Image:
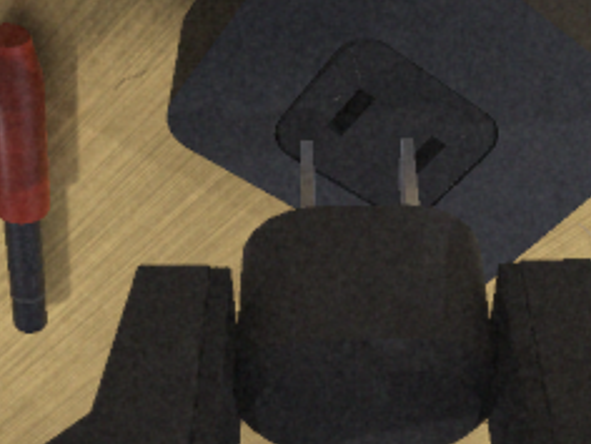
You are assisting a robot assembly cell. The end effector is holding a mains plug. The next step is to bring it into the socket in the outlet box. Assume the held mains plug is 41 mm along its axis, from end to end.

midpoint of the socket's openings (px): (386, 136)
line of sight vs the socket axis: 36°
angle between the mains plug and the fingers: 3°
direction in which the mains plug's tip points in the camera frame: [0.00, -0.79, 0.62]
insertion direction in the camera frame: [0.00, -0.76, 0.65]
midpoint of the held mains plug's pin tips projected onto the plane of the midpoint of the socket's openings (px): (355, 115)

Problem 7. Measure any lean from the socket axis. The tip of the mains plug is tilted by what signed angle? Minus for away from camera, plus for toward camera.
+2°

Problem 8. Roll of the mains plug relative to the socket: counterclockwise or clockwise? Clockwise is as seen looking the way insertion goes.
counterclockwise

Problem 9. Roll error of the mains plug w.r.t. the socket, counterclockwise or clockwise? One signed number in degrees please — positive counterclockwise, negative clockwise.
37

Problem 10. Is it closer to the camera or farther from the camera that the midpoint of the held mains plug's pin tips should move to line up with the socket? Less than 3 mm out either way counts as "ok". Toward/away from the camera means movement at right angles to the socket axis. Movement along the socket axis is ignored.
farther

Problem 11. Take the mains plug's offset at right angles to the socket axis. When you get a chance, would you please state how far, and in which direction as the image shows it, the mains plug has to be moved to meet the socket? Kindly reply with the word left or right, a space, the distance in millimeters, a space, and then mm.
right 4.2 mm

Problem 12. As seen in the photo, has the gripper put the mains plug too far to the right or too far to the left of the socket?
It has put it too far to the left.
